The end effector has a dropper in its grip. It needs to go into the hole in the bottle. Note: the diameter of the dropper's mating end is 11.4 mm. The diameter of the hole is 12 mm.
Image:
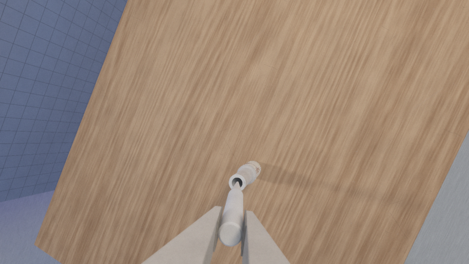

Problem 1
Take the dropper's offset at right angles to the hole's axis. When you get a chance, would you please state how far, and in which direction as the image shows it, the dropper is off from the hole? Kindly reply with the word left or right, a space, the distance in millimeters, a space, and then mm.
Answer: right 2 mm
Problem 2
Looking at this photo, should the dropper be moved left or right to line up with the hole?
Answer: It should be moved left.
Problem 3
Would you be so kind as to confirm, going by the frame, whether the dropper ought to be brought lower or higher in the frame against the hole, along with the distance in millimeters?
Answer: Lower, 2 mm
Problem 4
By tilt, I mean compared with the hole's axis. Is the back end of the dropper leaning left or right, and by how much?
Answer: Right, 9.9°
